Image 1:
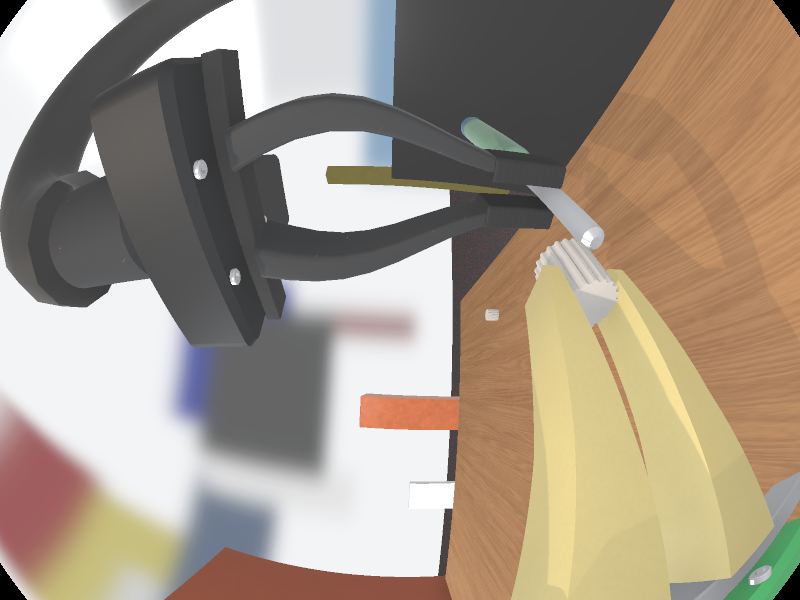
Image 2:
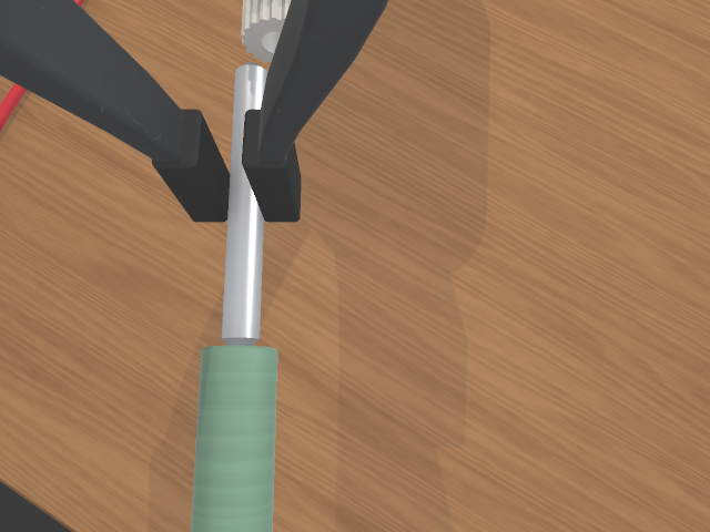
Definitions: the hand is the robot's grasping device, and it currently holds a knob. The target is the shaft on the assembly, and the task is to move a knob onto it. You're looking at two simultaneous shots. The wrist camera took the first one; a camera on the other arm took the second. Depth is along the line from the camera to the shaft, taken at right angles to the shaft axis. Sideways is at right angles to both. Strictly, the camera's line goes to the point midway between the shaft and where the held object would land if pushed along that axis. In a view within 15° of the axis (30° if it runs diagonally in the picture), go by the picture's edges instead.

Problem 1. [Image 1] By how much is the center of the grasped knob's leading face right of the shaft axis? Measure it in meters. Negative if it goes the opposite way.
-0.011
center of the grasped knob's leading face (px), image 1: x=562, y=264
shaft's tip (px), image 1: x=596, y=243
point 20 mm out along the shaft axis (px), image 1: x=636, y=293
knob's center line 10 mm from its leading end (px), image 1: x=578, y=289
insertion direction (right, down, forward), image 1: [-0.02, -0.68, 0.73]
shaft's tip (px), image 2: x=252, y=67
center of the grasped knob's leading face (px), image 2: x=280, y=43
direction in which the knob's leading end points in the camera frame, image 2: [0.00, 0.98, -0.21]
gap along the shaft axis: 0.000 m
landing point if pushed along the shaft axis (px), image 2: x=280, y=44
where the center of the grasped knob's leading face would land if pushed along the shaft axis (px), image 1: x=562, y=264

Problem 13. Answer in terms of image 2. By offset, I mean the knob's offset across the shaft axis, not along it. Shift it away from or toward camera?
Away

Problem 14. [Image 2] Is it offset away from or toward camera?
Toward
